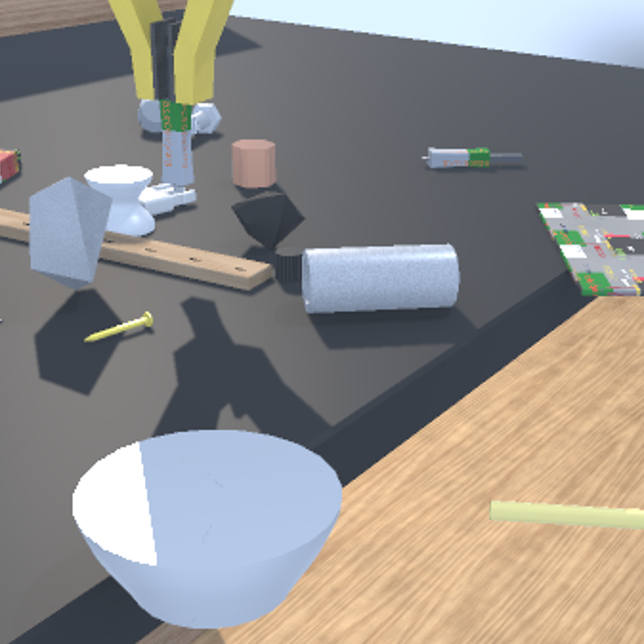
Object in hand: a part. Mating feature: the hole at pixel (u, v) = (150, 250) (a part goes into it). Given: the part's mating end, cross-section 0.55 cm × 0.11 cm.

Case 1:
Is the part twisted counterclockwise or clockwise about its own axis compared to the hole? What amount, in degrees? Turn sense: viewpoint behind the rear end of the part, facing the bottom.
Unclear from this view: probably between 21° clockwise and 57° counterclockwise. A closer look or another angle would help.

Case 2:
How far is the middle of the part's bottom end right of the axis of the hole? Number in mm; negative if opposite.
+15.1
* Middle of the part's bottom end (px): (178, 192)
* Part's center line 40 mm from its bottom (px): (175, 106)
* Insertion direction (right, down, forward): [-0.02, 0.87, 0.48]
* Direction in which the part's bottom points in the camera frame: [-0.04, 0.90, 0.43]
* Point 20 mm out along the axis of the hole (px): (147, 210)
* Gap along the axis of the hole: 29.5 mm
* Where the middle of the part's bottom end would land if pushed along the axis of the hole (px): (181, 250)
